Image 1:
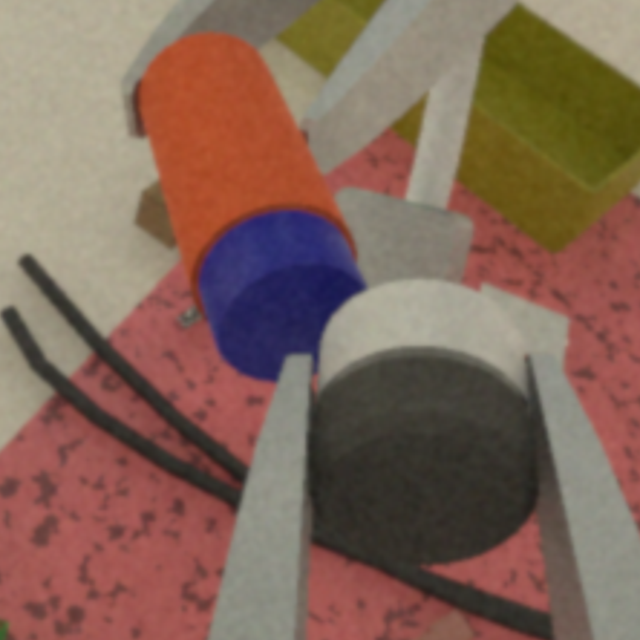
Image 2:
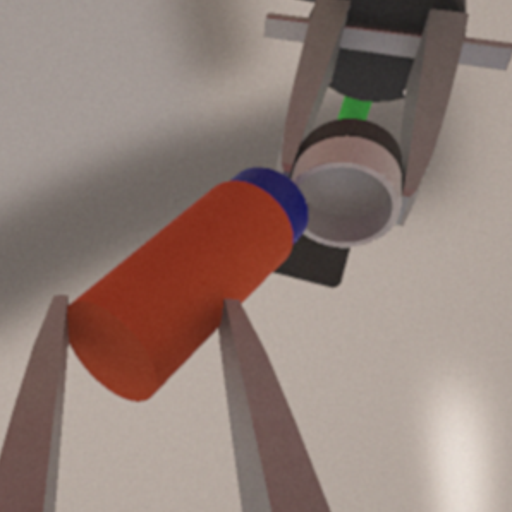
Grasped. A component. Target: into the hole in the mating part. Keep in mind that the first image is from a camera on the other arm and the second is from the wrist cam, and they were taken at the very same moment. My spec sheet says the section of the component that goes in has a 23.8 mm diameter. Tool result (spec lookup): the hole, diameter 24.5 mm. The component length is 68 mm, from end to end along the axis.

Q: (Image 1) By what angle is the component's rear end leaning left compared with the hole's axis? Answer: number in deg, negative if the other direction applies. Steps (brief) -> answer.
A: Tip at (295, 325)
50 mm back along its center line: (225, 143)
If it were straight, that would be at (321, 138)
The difference has a component of 94.6 px left
At about 5.49 px/mm, that's 94.6 / 5.49 = 17.2 mm
Its rear end leans asin(17.2 / 50) = 20° that way, so its tip points right
So: +20
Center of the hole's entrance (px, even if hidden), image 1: (421, 354)
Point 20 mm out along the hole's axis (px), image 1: (421, 264)
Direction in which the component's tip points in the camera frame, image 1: [0.27, 0.57, -0.78]
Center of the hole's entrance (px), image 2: (341, 206)
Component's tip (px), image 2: (269, 204)
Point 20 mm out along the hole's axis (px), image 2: (334, 251)
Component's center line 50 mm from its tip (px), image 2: (159, 304)
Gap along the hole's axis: 4.0 mm
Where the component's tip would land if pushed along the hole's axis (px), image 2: (271, 196)
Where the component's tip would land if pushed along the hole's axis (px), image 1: (292, 344)
